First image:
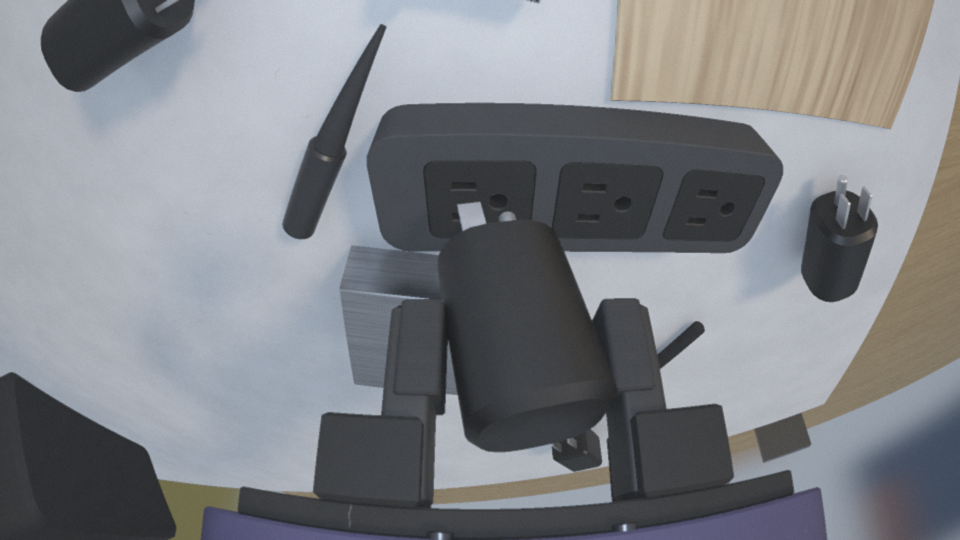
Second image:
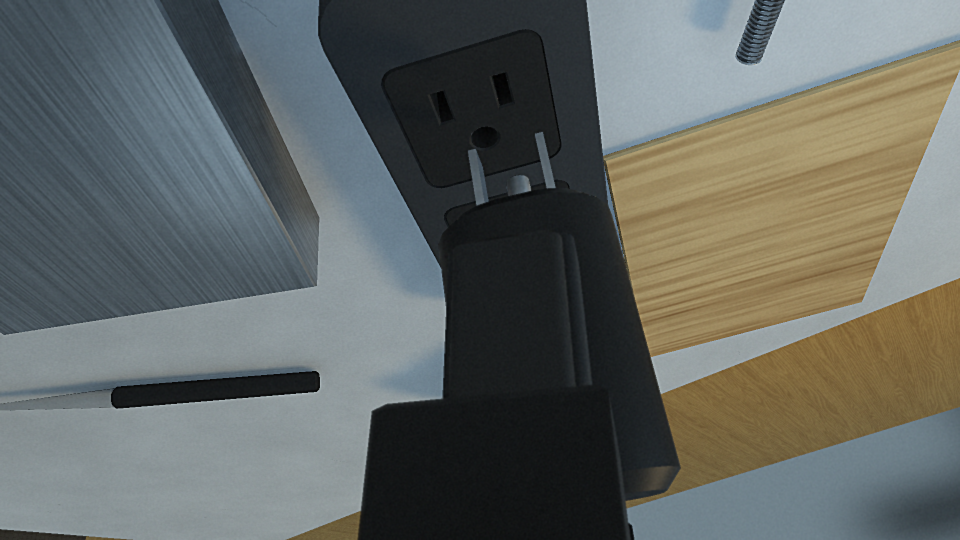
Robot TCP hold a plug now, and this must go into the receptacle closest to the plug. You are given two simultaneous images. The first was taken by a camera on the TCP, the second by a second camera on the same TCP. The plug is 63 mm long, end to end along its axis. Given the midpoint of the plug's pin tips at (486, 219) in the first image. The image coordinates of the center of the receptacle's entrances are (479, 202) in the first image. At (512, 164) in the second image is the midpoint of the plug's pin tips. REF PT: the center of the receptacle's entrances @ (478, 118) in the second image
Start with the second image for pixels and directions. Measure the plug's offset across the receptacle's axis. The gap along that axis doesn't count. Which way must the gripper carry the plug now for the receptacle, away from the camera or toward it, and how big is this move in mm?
Toward the camera, 1.6 mm.
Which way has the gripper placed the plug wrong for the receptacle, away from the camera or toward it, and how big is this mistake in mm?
Away from the camera, 1.6 mm.
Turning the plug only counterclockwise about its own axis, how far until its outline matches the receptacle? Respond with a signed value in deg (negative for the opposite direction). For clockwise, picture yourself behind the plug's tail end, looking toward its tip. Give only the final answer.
0
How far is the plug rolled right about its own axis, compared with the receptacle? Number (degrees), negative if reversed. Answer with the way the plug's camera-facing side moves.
0
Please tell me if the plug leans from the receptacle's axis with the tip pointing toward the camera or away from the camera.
toward
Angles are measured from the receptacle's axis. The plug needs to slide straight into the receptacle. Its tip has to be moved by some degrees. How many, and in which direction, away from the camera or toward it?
10 degrees, away from the camera.
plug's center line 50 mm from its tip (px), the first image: (529, 374)
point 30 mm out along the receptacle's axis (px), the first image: (479, 272)
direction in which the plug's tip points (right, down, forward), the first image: [-0.18, -0.75, 0.63]
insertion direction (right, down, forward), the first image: [0.00, -0.74, 0.67]
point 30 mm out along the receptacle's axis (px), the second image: (500, 228)
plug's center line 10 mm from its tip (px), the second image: (520, 207)
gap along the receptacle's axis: 13.5 mm
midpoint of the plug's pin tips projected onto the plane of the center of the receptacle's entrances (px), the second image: (501, 119)
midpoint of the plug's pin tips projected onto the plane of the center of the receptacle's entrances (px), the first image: (486, 190)
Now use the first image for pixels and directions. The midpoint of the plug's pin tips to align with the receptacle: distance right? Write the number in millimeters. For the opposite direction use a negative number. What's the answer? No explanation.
-2.0
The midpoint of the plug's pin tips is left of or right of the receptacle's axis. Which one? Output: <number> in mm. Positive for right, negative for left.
2.0
